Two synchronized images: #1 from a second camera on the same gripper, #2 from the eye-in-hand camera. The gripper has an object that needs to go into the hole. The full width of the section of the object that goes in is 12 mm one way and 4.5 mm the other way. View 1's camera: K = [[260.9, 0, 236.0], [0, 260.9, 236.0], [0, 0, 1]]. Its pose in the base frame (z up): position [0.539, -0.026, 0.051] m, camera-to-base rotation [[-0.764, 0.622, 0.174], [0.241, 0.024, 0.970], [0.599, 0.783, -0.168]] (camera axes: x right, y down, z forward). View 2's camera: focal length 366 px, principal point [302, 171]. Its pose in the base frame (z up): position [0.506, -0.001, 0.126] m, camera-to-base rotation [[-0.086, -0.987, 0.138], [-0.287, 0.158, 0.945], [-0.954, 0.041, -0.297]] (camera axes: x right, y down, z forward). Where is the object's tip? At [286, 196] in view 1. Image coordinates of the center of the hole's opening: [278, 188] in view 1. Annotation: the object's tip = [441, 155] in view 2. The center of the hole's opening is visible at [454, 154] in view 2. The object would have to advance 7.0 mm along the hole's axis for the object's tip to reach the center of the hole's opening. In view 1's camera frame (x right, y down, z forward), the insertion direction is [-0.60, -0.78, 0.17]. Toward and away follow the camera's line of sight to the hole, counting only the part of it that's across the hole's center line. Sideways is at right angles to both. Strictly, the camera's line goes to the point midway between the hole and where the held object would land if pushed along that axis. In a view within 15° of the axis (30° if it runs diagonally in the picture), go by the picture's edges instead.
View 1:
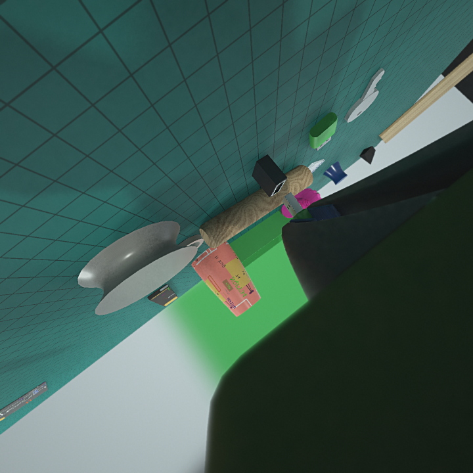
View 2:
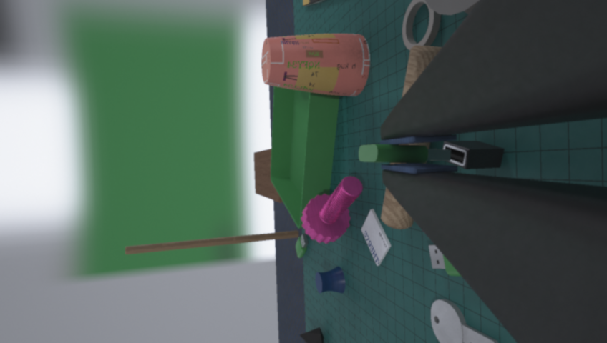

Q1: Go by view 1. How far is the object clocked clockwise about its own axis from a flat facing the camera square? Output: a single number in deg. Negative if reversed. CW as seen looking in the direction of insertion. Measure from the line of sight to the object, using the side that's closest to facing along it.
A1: 14
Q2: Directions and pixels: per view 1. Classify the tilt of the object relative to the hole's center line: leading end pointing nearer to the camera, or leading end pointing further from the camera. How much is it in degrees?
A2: nearer, 2°
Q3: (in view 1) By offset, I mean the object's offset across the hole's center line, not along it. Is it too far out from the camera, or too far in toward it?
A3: Too far in toward the camera, 1.1 mm.
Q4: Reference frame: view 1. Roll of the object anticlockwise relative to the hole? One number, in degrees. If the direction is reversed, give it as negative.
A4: 15
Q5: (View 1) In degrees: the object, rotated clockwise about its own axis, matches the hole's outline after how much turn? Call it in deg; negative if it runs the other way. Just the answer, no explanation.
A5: 15
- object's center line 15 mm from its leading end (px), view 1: [301, 218]
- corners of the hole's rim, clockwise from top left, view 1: [277, 185], [284, 180], [278, 190], [272, 195]
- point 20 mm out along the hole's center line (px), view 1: [300, 214]
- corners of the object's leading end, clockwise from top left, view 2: [433, 150], [451, 149], [450, 160], [433, 160]
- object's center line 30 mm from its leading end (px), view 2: [375, 153]
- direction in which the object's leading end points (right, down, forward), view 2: [0.97, 0.01, 0.24]
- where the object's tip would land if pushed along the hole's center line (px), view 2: [455, 154]
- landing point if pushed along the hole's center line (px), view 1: [278, 187]
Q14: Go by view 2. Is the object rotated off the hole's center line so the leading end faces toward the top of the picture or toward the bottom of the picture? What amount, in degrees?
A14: down, 3°
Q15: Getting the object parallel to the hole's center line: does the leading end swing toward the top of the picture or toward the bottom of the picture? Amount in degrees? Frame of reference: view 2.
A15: up, 3°
